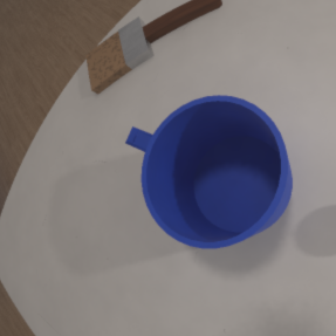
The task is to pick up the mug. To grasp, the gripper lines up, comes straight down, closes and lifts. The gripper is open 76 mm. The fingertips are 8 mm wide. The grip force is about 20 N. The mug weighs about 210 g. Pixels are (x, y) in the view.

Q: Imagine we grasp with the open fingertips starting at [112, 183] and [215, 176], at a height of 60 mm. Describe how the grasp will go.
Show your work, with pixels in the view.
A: Way in: clear.
The fingers overlap it by 19 mm from their tips.
Width at the pads: 3 mm
Once gripped, the pads press on it head-on.
Weight: about 210 g
Center of mass: [222, 175], 35 mm horizontally from the middle of where it's gripped
The pads can hold that.
Answer: It's held firmly, and lifts cleanly.
